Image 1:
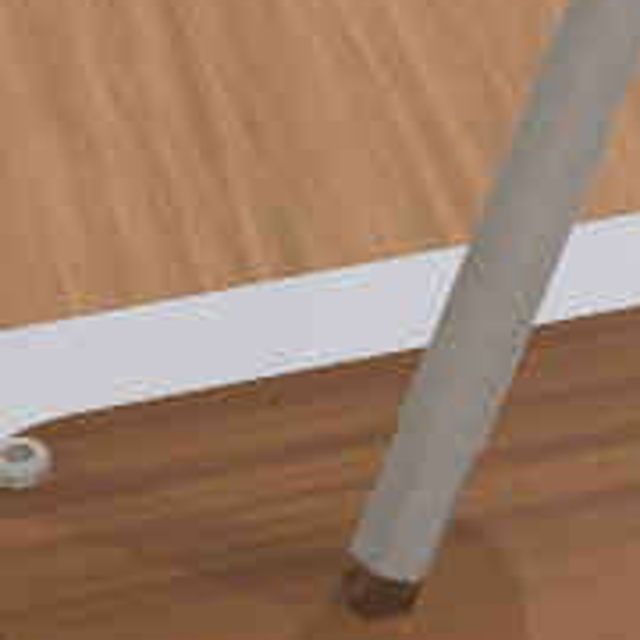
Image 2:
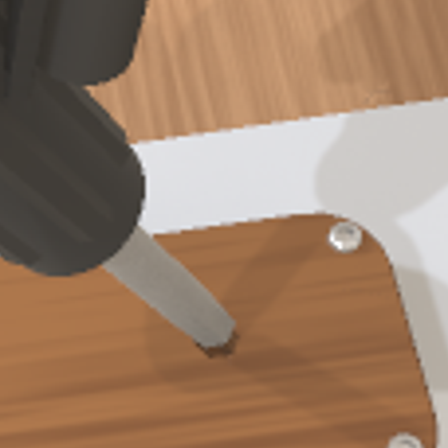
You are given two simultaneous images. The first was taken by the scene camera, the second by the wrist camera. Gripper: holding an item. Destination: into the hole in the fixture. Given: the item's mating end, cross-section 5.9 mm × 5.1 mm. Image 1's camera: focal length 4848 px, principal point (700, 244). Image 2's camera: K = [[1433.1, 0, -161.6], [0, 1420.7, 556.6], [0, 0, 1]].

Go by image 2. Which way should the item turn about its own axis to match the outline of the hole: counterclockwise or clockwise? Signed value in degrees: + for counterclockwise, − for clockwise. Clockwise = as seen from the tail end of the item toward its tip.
6

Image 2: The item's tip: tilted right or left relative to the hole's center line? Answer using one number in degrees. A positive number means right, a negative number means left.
19

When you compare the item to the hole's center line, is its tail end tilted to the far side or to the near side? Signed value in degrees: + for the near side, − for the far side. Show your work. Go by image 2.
Tip at (214, 328)
50 mm back along its center line: (82, 212)
If it were straight, that would be at (286, 79)
The difference has a component of 138.5 px to the near side
At about 8.19 px/mm, that's 138.5 / 8.19 = 16.9 mm
Its tail end leans asin(16.9 / 50) = 20° that way, so its tip points to the far side
Final answer: 20

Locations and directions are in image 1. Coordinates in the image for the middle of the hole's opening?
(377, 591)

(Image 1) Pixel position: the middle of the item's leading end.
(387, 565)

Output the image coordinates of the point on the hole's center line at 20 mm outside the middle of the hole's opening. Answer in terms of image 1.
(370, 354)

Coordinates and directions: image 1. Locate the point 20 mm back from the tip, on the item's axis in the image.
(494, 300)

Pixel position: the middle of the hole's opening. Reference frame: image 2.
(216, 338)

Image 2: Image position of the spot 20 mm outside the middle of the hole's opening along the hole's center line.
(240, 257)

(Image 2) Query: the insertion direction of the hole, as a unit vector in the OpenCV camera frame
[0.10, 0.36, 0.93]

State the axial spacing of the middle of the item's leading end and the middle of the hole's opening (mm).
2.4

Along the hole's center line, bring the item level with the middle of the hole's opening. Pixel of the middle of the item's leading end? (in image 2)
(211, 336)

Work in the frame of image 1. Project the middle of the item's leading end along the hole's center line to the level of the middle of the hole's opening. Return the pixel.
(388, 593)

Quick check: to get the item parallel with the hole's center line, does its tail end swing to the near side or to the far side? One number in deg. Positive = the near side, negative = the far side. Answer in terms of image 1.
17

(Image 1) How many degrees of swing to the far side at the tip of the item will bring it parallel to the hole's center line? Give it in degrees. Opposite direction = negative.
17
